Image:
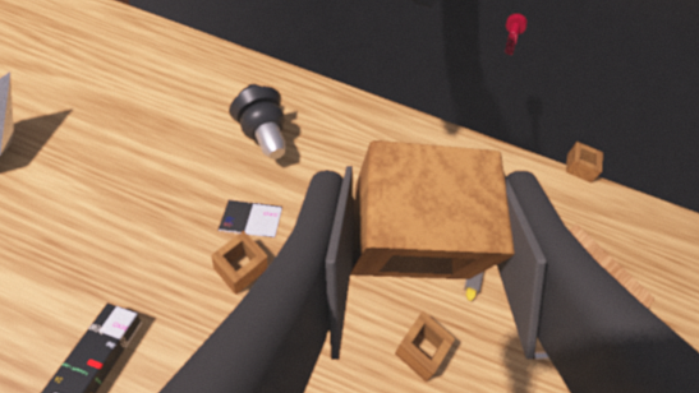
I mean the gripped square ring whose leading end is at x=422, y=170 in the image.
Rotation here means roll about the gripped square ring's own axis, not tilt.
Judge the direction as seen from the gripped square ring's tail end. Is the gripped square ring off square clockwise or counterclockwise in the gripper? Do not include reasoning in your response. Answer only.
Clockwise
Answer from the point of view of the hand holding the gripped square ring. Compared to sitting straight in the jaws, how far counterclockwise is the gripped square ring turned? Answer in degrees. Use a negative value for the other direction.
-10.6
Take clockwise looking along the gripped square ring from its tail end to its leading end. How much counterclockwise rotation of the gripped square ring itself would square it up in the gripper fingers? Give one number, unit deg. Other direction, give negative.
10.6
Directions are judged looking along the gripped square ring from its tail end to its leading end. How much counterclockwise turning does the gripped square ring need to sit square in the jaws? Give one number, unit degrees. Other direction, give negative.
10.6
